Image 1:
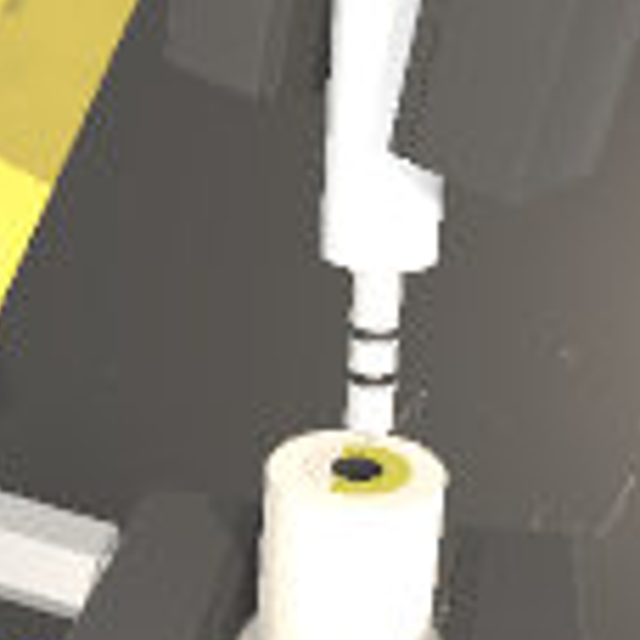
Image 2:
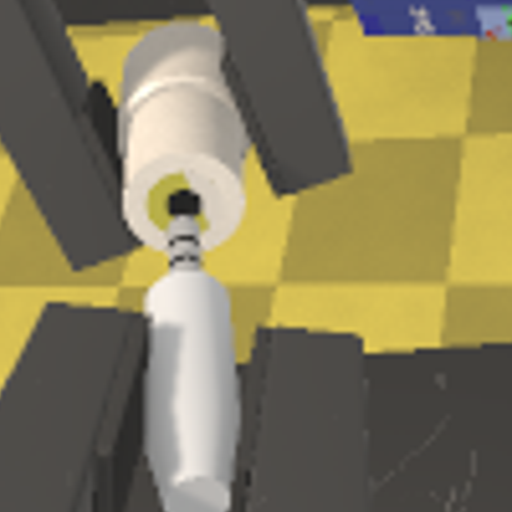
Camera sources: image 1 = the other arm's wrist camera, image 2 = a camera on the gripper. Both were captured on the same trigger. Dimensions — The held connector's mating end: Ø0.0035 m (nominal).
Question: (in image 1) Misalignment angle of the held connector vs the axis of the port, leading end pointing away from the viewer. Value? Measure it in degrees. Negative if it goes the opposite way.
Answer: -1
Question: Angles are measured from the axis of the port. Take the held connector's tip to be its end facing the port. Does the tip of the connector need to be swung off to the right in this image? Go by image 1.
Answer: No.
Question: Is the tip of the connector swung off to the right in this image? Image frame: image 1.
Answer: Yes.
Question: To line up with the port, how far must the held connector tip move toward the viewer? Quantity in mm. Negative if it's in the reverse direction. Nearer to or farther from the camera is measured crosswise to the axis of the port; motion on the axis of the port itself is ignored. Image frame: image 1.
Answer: +0.9
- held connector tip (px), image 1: (368, 431)
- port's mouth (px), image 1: (357, 468)
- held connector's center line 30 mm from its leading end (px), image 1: (392, 35)
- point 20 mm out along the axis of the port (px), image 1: (379, 215)
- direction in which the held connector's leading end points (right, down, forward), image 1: [-0.08, 0.96, 0.27]
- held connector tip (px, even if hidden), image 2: (183, 226)
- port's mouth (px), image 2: (184, 204)
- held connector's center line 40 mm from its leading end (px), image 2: (197, 499)
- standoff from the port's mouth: 2.7 mm
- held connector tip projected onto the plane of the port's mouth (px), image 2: (183, 212)
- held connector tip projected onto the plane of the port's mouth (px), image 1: (365, 463)
